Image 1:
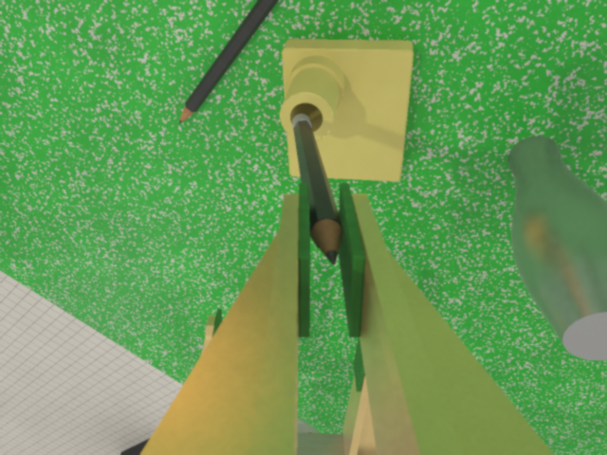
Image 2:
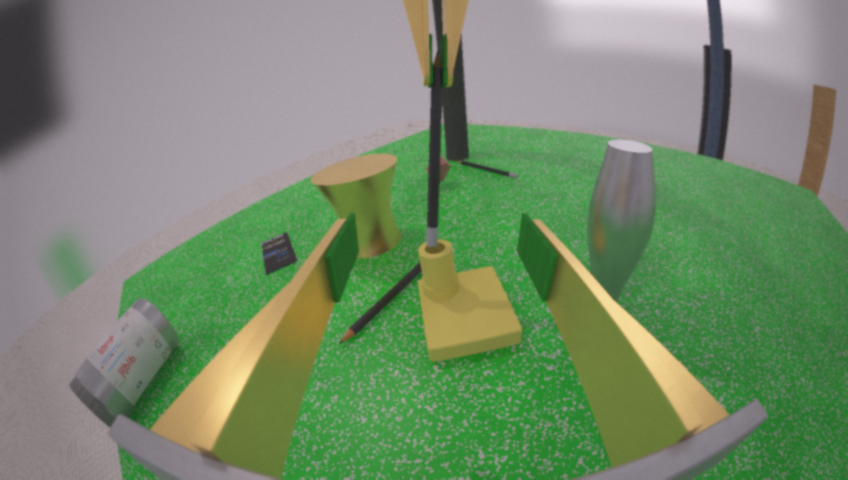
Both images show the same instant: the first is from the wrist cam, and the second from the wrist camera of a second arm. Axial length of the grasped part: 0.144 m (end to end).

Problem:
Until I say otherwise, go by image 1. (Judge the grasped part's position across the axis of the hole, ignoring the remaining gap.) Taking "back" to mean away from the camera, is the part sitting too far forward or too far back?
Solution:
too far back
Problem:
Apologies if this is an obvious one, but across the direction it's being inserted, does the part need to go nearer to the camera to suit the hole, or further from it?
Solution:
nearer
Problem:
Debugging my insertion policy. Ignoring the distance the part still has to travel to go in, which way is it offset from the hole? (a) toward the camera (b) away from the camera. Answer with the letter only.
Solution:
b
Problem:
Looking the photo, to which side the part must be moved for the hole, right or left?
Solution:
Right
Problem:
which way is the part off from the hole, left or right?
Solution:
left
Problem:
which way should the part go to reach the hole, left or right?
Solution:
right
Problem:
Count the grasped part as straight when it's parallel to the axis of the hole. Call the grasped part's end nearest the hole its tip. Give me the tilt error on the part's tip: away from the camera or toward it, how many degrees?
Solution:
Away from the camera, 19°
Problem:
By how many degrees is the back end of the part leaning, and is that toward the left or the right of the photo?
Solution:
6°, toward the right.
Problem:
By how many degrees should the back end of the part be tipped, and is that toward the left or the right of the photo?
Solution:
6°, toward the left.
